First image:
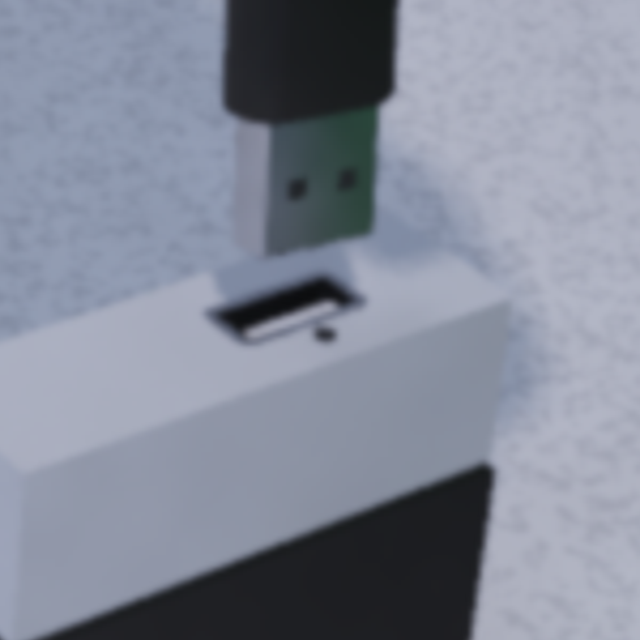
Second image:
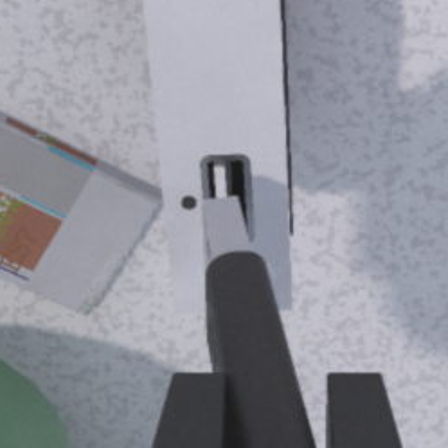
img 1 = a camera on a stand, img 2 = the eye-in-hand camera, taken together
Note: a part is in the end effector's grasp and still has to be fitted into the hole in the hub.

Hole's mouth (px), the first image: (286, 307)
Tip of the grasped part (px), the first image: (303, 240)
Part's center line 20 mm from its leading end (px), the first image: (312, 12)
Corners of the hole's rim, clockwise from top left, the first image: (212, 314), (324, 275), (359, 301), (246, 340)
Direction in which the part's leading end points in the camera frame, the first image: [-0.03, 0.96, 0.28]
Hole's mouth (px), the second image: (227, 200)
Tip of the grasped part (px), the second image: (220, 234)
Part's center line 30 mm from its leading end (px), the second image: (264, 427)
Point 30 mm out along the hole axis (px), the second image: (215, 361)
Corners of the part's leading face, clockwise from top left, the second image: (201, 198), (237, 194), (238, 268), (204, 273)
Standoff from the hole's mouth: 7 mm
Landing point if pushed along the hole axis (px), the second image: (223, 203)
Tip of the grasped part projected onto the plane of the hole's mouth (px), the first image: (295, 309)
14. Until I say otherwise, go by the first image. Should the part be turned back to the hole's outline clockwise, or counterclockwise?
counterclockwise
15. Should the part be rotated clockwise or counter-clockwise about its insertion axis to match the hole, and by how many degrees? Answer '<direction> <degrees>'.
counter-clockwise 2
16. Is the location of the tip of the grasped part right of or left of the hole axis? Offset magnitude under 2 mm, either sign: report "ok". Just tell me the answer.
ok
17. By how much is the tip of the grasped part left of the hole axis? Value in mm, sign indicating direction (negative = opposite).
-1
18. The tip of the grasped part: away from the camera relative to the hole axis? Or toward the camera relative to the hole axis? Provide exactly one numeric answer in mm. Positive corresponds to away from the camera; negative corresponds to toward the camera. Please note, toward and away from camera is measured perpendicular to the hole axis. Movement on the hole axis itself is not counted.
0
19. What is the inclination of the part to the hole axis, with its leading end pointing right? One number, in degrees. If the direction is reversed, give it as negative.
+4
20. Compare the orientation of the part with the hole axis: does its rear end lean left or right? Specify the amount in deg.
Left, 4 degrees
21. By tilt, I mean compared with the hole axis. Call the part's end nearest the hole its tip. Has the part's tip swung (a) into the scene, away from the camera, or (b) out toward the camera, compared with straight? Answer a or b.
b
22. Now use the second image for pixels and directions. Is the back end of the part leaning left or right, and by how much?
Right, 11°
